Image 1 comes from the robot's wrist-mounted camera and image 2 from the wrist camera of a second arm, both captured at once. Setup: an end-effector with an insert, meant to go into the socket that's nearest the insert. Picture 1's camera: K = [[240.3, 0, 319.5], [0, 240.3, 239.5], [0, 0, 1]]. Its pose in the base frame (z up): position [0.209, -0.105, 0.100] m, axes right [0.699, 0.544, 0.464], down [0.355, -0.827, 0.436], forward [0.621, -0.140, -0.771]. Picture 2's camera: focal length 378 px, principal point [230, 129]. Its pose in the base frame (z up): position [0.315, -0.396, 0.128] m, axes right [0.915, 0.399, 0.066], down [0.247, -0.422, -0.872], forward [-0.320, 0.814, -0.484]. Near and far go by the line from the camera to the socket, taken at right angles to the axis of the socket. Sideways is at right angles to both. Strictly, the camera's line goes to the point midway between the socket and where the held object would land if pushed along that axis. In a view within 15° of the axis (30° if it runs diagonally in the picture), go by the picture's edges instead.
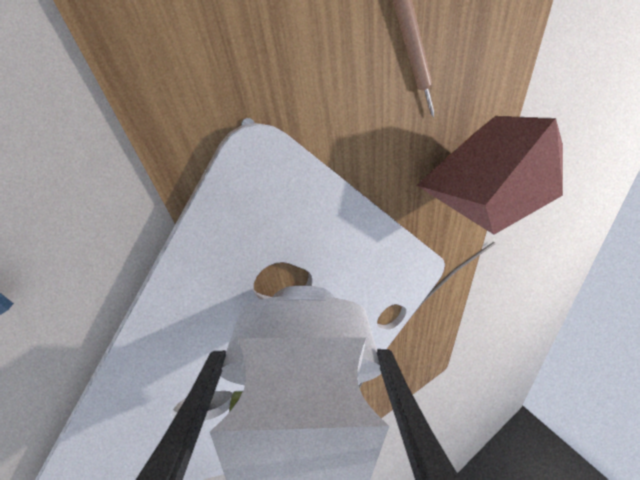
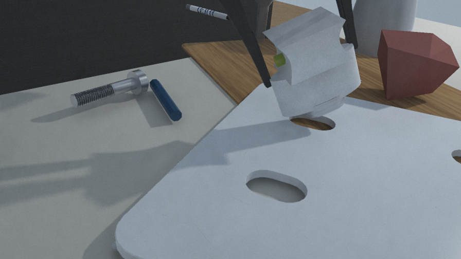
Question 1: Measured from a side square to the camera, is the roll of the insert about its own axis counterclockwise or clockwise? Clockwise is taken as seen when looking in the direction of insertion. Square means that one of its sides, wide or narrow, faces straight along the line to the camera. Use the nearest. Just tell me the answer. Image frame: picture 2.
counterclockwise
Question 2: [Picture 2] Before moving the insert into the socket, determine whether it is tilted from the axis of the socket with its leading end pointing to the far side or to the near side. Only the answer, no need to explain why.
far side
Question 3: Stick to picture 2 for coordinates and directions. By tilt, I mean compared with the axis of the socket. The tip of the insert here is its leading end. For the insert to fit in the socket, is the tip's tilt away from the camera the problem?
Yes
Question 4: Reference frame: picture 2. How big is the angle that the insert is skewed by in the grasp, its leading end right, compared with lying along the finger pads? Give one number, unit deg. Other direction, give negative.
0
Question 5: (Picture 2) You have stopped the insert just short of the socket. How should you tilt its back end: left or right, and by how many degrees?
Right, 22°
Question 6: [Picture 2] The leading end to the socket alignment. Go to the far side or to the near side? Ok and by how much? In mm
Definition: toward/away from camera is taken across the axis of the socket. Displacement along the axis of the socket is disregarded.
far side, 0.5 mm
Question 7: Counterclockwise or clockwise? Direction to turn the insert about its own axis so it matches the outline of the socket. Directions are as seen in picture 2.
clockwise
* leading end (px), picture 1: [303, 302]
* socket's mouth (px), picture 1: [284, 284]
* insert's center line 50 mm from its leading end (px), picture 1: [301, 419]
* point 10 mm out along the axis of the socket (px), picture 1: [292, 296]
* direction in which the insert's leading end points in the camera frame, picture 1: [-0.05, -0.48, 0.88]
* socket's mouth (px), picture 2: [311, 120]
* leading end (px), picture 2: [323, 105]
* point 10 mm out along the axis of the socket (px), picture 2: [314, 108]
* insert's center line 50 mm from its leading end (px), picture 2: [305, 41]
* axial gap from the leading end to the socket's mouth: 13.0 mm
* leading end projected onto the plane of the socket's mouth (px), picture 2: [319, 122]
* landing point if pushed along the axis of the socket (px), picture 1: [293, 287]
